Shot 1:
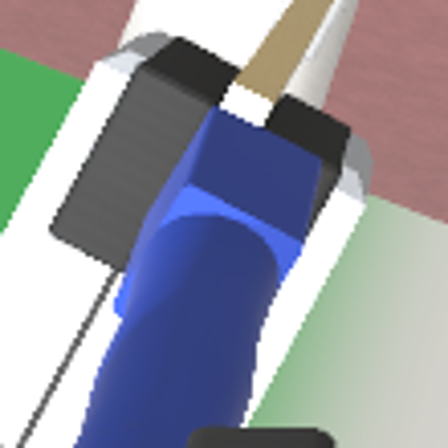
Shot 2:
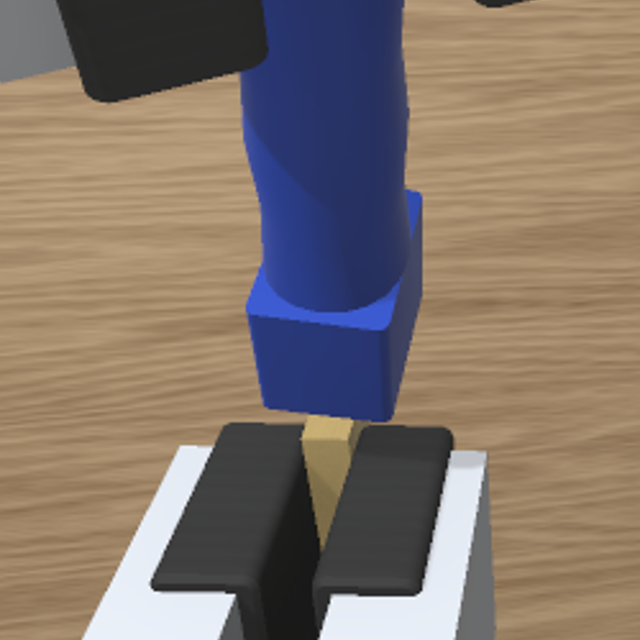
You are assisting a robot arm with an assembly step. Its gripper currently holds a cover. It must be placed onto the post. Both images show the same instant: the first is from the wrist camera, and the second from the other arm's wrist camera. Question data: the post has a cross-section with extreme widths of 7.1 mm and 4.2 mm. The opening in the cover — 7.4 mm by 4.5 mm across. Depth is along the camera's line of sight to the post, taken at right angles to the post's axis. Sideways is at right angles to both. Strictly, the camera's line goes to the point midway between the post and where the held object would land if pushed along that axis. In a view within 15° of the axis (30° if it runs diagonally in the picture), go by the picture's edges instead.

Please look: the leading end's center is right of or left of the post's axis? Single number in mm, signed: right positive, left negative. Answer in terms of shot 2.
2

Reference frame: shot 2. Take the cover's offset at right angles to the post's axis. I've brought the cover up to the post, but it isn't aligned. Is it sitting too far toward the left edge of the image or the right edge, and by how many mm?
The right edge, 2 mm

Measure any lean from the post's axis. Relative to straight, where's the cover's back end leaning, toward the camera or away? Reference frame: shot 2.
It's leaning toward the camera.

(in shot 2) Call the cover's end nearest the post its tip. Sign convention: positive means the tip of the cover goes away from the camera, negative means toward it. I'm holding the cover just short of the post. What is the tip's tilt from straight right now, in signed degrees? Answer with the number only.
14.4

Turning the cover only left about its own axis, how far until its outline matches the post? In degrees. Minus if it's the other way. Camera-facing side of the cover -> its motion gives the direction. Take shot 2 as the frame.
-2.3

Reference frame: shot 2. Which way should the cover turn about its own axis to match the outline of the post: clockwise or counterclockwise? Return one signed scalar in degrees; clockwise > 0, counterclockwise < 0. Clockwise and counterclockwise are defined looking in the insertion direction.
-2.3

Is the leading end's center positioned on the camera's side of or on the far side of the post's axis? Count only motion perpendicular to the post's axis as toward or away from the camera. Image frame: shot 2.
Camera's side

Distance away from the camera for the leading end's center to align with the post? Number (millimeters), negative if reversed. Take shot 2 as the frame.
3
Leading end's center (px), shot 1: (233, 190)
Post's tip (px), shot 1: (235, 126)
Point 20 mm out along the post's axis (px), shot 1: (197, 184)
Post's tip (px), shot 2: (333, 409)
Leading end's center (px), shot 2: (346, 346)
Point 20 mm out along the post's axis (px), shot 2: (306, 239)
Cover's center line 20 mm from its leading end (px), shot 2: (334, 199)
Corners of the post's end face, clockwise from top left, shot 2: (320, 380), (364, 381), (347, 439), (301, 438)
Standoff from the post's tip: 10 mm
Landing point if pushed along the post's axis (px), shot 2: (358, 428)
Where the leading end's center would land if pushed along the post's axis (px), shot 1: (250, 161)
